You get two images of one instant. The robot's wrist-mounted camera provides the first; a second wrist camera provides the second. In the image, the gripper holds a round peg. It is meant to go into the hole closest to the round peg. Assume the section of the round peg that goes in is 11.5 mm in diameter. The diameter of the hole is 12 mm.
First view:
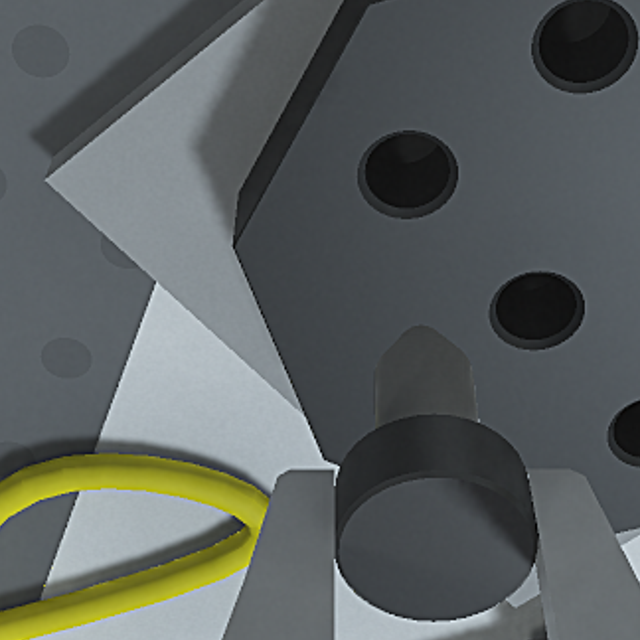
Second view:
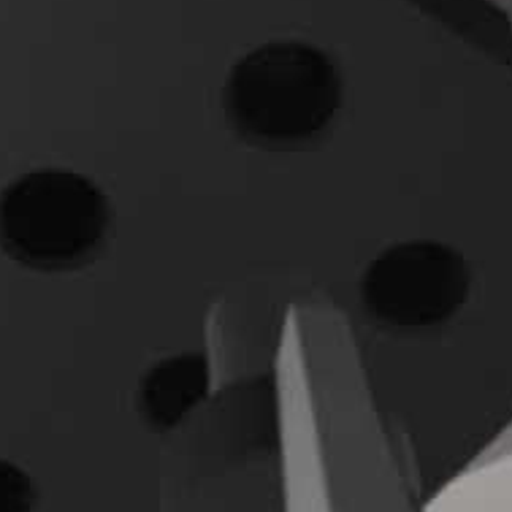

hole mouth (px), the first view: (407, 175)
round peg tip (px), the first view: (420, 342)
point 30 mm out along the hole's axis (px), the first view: (419, 295)
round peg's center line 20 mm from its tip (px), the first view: (428, 450)
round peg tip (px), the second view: (267, 279)
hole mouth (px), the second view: (287, 97)
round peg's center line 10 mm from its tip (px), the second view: (273, 346)
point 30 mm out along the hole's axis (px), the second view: (307, 259)
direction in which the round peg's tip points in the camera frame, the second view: [0.00, -0.49, 0.87]
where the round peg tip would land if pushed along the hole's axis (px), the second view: (249, 93)
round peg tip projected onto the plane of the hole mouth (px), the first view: (407, 201)

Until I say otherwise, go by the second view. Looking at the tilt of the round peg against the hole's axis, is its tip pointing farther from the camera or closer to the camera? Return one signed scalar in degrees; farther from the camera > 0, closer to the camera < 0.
1

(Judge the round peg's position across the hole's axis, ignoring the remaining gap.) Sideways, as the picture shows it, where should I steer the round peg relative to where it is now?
Further right

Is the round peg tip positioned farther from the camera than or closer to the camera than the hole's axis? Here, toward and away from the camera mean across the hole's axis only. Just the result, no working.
closer
